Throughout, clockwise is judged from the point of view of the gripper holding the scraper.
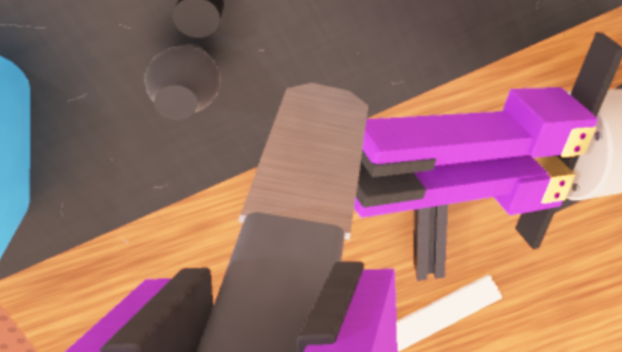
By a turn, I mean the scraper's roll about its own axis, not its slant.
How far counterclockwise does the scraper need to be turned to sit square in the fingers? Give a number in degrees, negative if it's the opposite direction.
18
